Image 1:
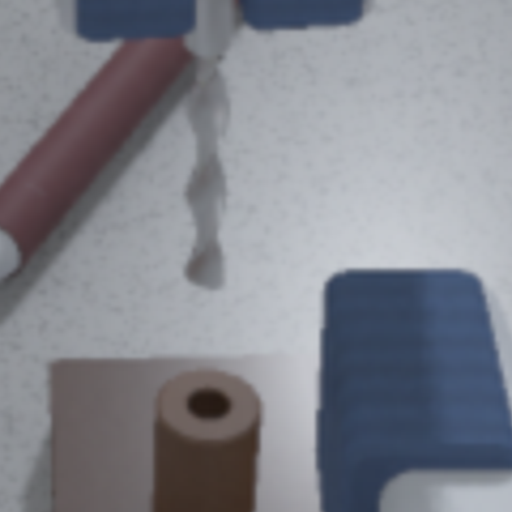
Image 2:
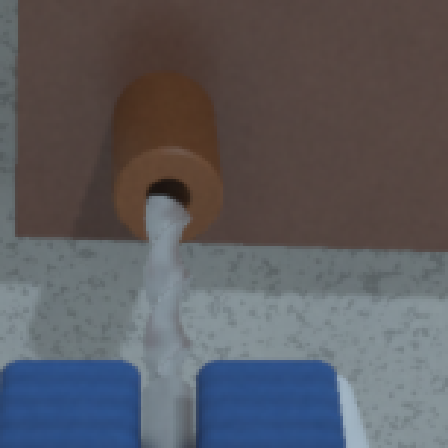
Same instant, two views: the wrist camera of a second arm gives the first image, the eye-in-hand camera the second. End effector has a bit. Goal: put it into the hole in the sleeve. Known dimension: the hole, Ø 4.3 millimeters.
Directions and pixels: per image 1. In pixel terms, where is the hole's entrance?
(208, 403)
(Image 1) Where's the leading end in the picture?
(203, 281)
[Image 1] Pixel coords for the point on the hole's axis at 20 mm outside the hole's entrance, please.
(216, 252)
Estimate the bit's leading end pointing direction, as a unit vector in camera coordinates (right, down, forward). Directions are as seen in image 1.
[0.00, 0.74, 0.67]
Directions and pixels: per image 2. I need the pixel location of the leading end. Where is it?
(168, 207)
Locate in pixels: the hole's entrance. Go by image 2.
(168, 199)
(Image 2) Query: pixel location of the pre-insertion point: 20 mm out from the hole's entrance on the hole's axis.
(173, 303)
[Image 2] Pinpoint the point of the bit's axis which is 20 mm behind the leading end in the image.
(168, 329)
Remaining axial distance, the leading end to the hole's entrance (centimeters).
1.18 cm
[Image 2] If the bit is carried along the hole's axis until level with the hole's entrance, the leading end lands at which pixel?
(165, 150)
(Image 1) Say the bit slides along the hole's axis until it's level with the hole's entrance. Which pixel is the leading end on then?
(199, 367)
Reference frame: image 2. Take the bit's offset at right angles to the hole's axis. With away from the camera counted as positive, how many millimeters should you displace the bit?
5.2 mm
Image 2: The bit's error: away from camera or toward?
Toward the camera.
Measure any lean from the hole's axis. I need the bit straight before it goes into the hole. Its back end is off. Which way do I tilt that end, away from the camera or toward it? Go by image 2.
Toward the camera.
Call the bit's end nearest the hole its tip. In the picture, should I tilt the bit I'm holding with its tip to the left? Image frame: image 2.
Yes
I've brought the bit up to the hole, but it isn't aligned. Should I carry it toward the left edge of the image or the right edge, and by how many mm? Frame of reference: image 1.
The right edge, 1.1 mm
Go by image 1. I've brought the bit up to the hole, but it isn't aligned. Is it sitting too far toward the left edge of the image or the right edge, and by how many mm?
The left edge, 1.1 mm
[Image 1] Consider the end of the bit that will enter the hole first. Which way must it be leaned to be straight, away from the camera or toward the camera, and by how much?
Toward the camera, 2.4°
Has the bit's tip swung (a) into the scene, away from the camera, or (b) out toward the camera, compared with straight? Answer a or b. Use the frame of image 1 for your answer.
a
